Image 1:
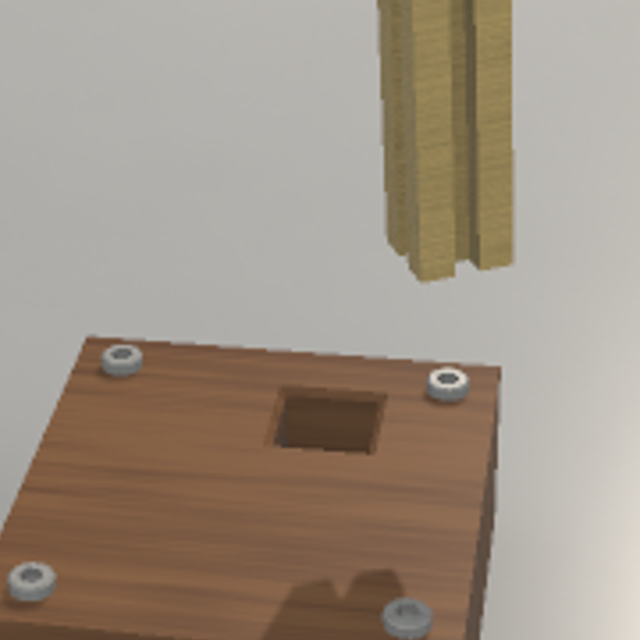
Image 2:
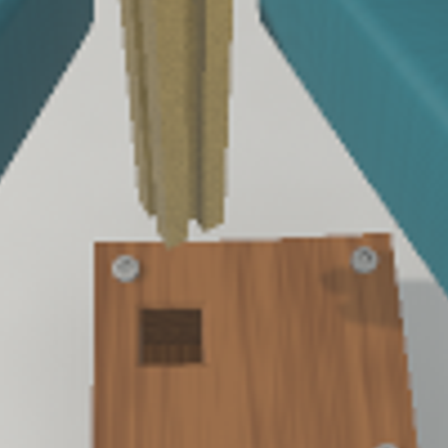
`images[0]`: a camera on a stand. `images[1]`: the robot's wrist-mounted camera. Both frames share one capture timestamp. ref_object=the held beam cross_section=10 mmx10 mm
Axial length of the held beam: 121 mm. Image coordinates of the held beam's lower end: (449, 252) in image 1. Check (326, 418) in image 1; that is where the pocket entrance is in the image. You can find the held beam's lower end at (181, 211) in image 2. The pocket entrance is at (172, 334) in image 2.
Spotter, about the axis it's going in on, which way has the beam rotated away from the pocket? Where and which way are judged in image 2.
Counterclockwise
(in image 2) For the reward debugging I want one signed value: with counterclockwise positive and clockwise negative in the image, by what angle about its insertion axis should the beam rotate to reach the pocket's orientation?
-27°
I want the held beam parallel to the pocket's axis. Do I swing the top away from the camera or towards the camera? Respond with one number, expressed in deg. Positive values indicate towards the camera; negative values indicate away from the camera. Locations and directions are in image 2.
-3
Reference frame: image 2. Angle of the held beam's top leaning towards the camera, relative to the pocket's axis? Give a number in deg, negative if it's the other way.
3
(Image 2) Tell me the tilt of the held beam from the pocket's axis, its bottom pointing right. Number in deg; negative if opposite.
1
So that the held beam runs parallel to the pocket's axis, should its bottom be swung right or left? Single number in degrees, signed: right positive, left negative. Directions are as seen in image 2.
-1
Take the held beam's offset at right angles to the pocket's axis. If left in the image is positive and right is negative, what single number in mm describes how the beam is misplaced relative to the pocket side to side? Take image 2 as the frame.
-1.3 mm
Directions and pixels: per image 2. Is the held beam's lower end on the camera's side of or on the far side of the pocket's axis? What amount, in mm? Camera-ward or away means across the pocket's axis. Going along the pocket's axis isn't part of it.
13.1 mm to the far side
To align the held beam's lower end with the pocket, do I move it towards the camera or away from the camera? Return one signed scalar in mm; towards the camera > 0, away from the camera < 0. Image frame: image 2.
13.1
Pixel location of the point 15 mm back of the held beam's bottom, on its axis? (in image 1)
(446, 120)
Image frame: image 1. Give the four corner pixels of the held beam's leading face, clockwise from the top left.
(386, 241), (476, 222), (513, 264), (421, 283)
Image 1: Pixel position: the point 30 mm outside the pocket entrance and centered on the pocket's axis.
(325, 176)
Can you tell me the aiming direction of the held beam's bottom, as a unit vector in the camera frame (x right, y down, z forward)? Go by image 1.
[0.09, 0.88, 0.47]
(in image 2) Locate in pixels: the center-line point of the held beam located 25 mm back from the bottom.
(179, 144)
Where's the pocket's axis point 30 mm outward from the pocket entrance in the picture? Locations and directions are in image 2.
(172, 267)
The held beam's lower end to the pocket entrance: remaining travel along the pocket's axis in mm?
22.9 mm
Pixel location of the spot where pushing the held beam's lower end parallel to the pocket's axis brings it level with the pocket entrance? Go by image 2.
(180, 266)
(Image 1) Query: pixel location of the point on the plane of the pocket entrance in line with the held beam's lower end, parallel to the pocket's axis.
(444, 436)
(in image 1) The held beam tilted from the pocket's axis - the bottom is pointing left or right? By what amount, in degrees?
2° right
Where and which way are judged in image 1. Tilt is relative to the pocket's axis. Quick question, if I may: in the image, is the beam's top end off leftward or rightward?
It is off 2° leftward.
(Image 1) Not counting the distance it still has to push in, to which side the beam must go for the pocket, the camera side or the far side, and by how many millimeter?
To the far side, 3.1 mm.
